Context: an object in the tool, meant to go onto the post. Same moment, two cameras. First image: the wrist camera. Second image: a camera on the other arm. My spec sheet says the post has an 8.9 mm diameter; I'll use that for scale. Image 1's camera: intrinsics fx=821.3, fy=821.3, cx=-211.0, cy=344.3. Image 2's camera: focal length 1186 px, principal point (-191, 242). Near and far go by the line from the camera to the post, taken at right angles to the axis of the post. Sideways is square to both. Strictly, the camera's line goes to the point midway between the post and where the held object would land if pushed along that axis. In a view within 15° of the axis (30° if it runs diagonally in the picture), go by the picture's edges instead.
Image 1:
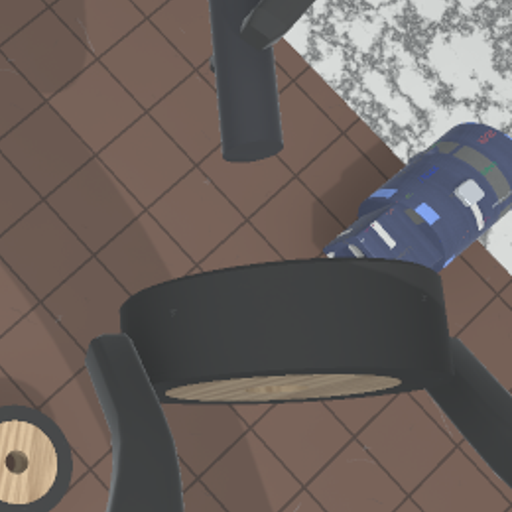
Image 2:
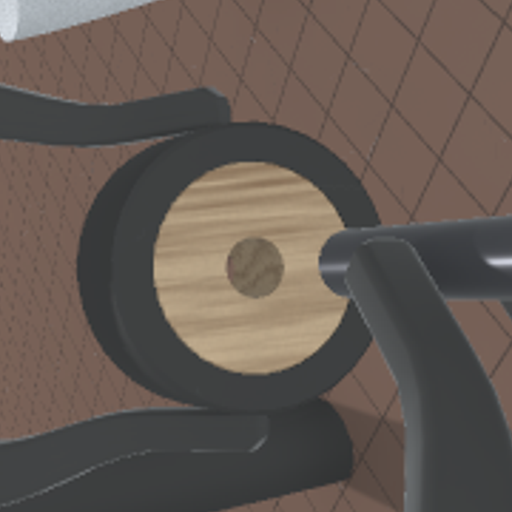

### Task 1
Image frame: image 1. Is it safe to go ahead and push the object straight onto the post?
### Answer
Yes. It's lined up and straight, so slide it straight on.
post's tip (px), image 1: (252, 152)
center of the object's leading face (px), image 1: (266, 295)
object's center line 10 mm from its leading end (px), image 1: (272, 356)
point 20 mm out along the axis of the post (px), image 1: (264, 268)
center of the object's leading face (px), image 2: (255, 267)
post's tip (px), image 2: (350, 263)
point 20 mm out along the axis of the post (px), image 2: (270, 266)
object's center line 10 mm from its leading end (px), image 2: (223, 268)
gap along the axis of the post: 24.3 mm
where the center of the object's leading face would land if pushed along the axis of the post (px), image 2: (350, 263)
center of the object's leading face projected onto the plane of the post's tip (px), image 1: (252, 152)

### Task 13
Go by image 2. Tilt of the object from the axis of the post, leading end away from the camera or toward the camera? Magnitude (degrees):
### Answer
0°
